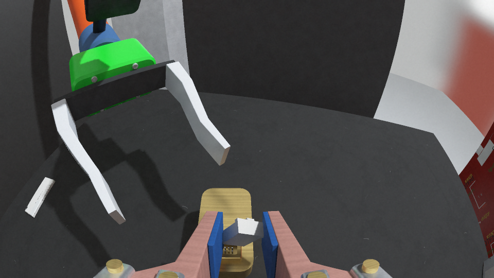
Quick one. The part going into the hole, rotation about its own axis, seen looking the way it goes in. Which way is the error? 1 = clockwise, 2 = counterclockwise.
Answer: 2
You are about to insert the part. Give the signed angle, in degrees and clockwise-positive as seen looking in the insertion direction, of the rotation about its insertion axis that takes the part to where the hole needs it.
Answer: +5°
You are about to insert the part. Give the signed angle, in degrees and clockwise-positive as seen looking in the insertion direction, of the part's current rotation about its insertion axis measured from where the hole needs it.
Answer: -5°
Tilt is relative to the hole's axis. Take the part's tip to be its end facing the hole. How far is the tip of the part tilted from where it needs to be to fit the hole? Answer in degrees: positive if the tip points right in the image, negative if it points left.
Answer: -33°
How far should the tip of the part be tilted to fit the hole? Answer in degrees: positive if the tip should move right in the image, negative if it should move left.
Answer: +33°
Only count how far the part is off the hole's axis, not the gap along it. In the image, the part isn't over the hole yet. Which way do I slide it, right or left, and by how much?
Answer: Left, 4.9 mm
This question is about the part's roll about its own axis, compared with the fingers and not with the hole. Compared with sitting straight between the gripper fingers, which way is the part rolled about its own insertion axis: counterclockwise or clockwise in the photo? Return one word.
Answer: counterclockwise
